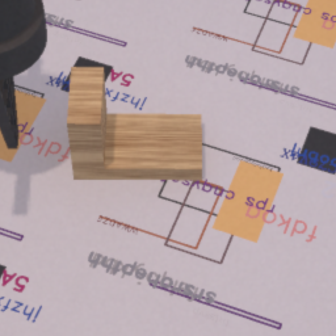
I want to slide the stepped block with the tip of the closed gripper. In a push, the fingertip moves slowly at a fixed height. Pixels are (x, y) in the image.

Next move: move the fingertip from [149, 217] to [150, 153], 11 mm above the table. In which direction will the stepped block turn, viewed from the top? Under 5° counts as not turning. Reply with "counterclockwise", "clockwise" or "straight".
counterclockwise
